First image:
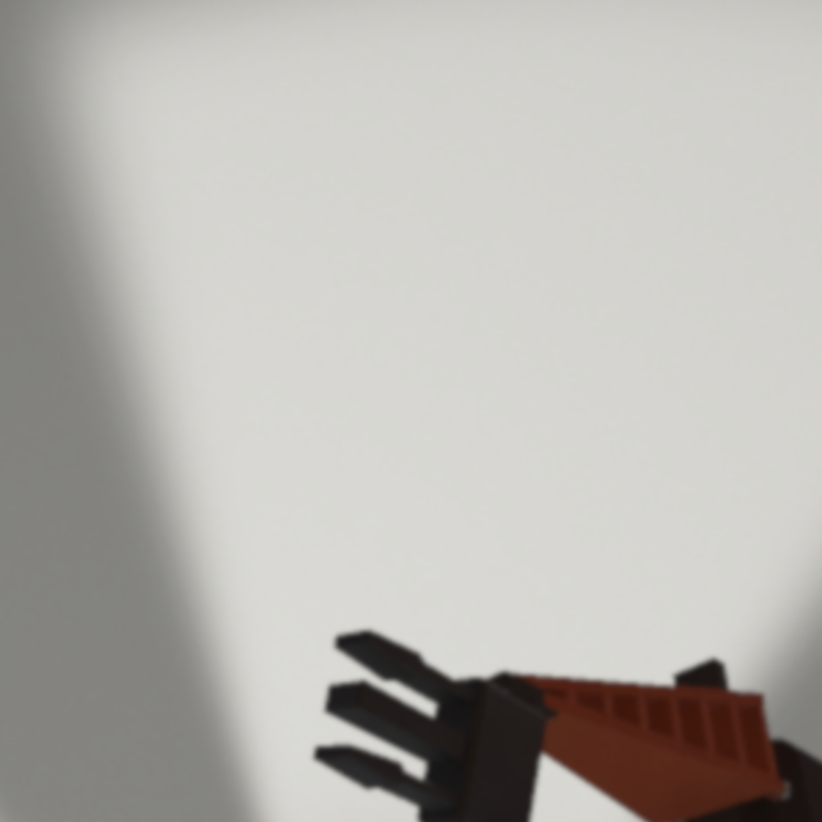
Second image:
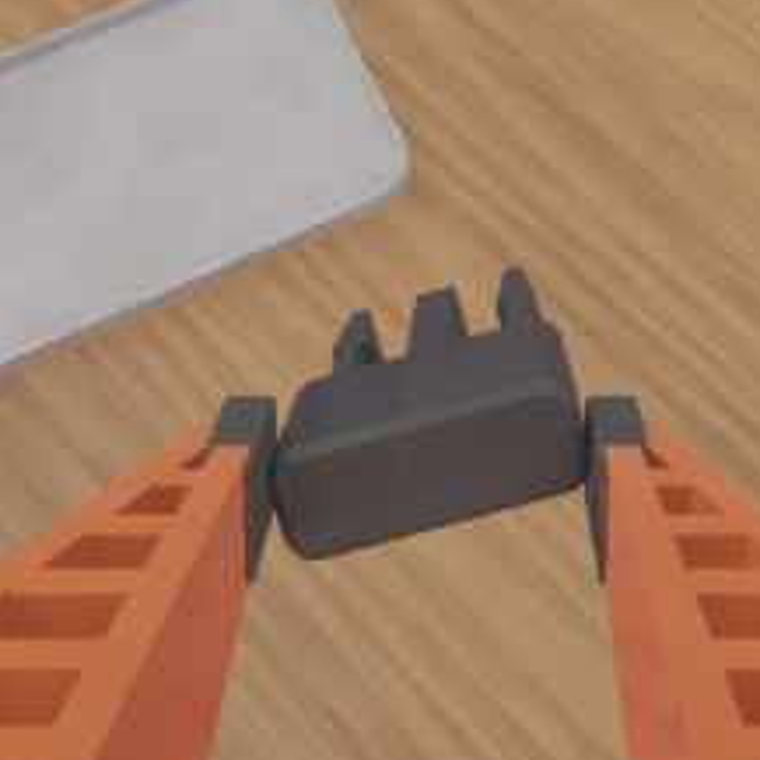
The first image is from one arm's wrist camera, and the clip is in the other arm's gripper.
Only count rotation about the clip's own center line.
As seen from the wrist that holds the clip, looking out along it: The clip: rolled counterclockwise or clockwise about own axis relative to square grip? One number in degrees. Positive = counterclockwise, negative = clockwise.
16
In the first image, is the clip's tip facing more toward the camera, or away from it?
Toward
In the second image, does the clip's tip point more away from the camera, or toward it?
Away
